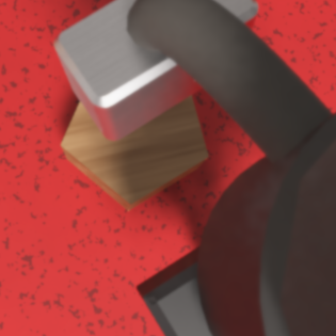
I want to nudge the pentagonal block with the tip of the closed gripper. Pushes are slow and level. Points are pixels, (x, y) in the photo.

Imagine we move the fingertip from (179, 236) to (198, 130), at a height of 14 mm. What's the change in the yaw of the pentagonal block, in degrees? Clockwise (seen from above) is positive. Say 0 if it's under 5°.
-30
